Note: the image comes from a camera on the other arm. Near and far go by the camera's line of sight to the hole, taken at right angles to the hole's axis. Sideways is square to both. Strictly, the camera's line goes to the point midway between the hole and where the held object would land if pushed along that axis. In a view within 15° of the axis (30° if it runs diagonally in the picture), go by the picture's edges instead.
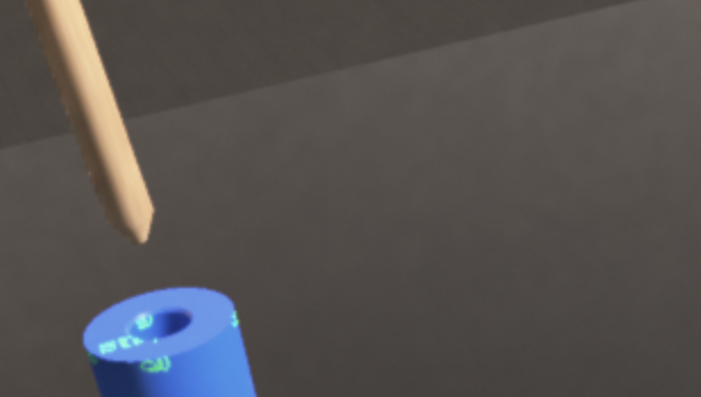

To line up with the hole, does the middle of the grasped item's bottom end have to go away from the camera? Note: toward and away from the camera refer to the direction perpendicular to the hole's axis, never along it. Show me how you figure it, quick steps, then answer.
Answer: Lower end at (139, 241), hole at (159, 323)
Gap along the axis ≈ 10.0 mm
Pushed straight in, it lands at (160, 319)
Its miss has a component of 4.0 px away from the camera
Scale that way ≈ 3.86 px/mm
Offset = 4.0 / 3.86 = 1.0 mm
=> no

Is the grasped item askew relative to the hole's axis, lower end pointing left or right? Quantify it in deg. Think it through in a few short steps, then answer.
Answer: Lower end at (139, 241)
20 mm back along its center line: (77, 71)
If it were straight, that would be at (92, 70)
The difference has a component of 14.6 px left
At about 9.85 px/mm, that's 14.6 / 9.85 = 1.5 mm
Its rear end leans asin(1.5 / 20) = 4° that way, so its lower end points right
=> right, 4°

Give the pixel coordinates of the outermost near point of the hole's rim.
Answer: (163, 336)

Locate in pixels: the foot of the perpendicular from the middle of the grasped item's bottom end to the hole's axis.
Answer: (137, 245)
